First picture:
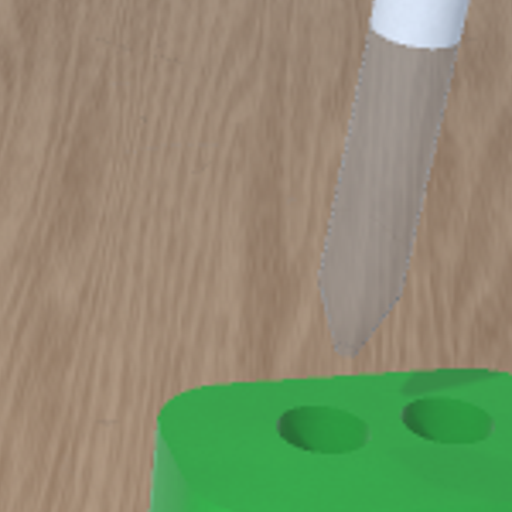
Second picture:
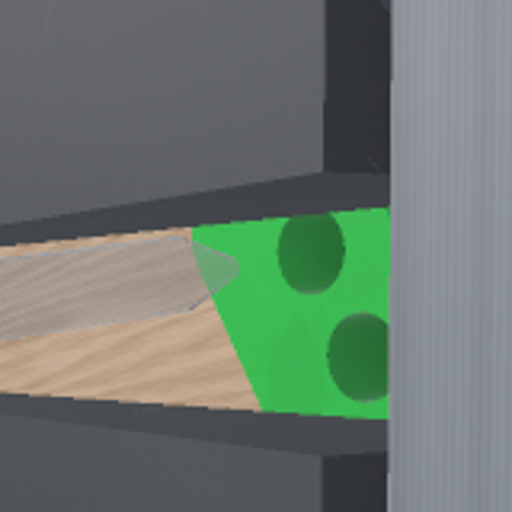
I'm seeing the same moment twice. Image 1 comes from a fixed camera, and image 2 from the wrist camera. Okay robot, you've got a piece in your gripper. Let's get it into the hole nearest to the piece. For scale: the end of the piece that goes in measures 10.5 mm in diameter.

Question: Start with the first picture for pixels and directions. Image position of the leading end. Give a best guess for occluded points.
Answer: (345, 352)

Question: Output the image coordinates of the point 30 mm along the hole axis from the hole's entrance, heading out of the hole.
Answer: (352, 215)

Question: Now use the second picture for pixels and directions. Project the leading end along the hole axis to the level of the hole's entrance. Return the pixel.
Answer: (301, 263)

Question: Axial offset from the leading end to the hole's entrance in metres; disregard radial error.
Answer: 0.012 m

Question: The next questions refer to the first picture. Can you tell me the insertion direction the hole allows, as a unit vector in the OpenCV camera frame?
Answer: [-0.06, 0.80, 0.60]

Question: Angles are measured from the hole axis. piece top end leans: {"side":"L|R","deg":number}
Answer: {"side":"R","deg":4}

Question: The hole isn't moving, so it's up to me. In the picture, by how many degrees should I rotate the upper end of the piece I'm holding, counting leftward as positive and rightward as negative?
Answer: 4°

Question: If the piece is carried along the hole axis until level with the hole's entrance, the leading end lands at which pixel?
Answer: (333, 437)

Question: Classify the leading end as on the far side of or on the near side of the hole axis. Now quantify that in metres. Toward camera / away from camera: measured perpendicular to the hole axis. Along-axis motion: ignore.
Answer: Near side, 0.002 m

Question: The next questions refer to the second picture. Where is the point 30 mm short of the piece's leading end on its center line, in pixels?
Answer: (53, 292)

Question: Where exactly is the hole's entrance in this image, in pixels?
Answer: (310, 251)

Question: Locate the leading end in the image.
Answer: (233, 267)

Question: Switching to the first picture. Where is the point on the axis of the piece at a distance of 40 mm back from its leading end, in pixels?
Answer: (411, 49)

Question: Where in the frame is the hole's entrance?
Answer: (323, 429)

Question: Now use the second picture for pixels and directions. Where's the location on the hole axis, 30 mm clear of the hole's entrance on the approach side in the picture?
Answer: (137, 259)

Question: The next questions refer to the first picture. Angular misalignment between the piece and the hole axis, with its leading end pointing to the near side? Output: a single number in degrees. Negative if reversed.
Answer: -1

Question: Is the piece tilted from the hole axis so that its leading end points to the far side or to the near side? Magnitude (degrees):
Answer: Far side, 1 degree
